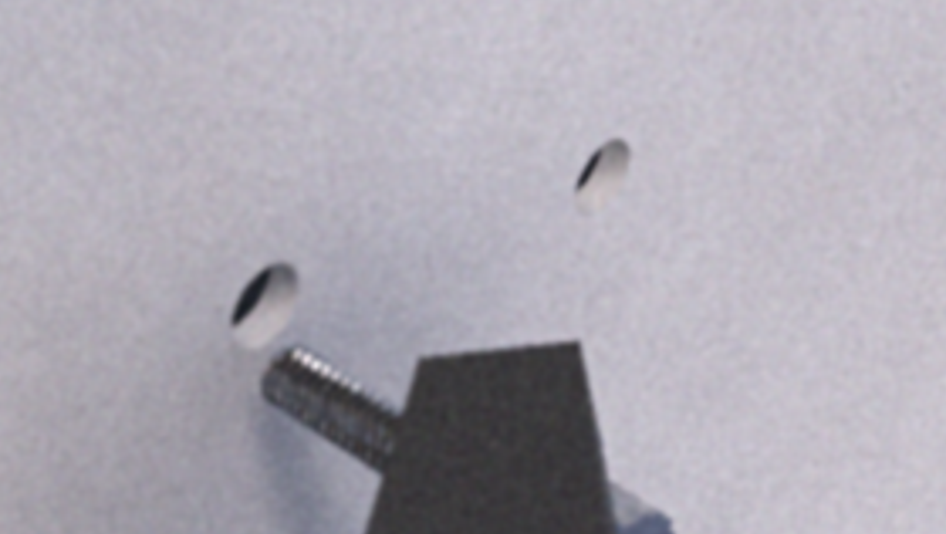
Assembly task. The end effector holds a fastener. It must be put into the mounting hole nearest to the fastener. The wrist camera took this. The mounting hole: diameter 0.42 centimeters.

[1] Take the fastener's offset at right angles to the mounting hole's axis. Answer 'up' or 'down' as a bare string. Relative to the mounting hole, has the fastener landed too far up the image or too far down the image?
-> down
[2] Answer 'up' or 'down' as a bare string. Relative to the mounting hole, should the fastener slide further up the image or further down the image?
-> up
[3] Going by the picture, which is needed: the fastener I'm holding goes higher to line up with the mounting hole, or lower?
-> higher
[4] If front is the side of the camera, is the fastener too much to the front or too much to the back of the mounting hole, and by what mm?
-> Too much to the back, 1.7 mm.
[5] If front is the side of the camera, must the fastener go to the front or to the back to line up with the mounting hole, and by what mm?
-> To the front, 1.7 mm.
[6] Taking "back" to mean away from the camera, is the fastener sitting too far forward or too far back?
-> too far back
